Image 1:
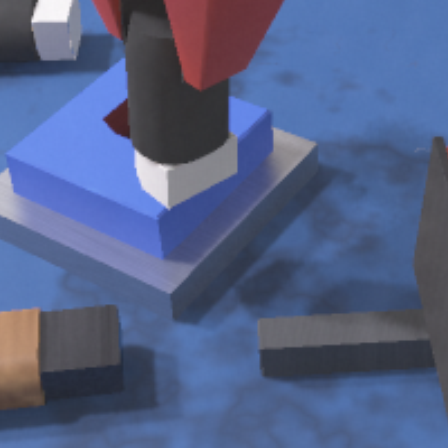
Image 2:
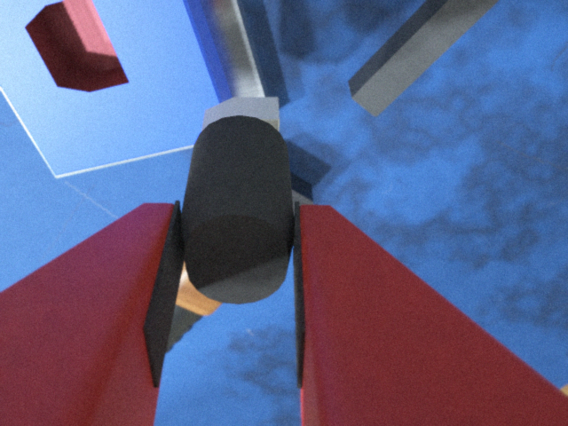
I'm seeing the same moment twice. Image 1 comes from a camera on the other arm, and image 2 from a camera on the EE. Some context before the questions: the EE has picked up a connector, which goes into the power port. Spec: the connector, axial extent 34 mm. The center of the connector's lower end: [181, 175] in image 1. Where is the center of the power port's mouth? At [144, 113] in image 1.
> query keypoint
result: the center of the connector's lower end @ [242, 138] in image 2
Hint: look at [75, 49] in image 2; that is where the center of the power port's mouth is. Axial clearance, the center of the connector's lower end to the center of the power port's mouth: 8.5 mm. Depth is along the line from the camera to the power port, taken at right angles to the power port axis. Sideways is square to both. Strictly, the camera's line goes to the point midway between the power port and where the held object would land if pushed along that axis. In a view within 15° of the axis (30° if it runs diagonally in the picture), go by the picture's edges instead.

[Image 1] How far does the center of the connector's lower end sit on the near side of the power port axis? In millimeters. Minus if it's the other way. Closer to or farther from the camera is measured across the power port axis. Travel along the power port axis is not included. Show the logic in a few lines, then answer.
Image 1: leading end at [181, 175], power port at [144, 113]
Image 2: leading end at [242, 138], power port at [75, 49]
Let g be the gap along the axis, d the offset away from image 1's camera, and s the offset to the right in image 1
s ≈ 5.7 mm
In image 1 it looks -11.8 mm out along the axis: 0.8 g + 0.6 d - 0.01 s = -11.8
In image 2 it looks 30.5 mm across the axis (right is positive): -1.0 d - 0.08 s = 30.5
Solving: g = 8.5 mm, d = -31.0 mm
Final answer: 31.0
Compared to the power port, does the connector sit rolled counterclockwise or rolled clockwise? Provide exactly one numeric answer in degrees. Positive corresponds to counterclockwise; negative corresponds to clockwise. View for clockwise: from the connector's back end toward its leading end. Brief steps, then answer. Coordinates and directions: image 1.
Across its leading end, its midline runs from [146, 193] to [215, 157]
Matched to the power port, that would run from [155, 197] to [207, 153]
So it's rolled about 15° clockwise
Final answer: -15
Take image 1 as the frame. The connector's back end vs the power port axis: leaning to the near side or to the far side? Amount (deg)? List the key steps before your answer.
Leading end at [181, 175]
20 mm back along its center line: [178, 83]
If it were straight, that would be at [171, 85]
The difference has a component of 1.8 px to the far side
At about 3.4 px/mm, that's 1.8 / 3.4 = 0.5 mm
Its back end leans asin(0.5 / 20) = 1° that way, so its leading end points to the near side
Final answer: Far side, 1°
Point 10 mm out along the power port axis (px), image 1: [139, 73]
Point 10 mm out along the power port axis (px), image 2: [59, 75]
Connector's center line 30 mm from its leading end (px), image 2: [237, 244]
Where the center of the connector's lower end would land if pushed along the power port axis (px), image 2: [243, 114]
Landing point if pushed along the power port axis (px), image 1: [185, 210]
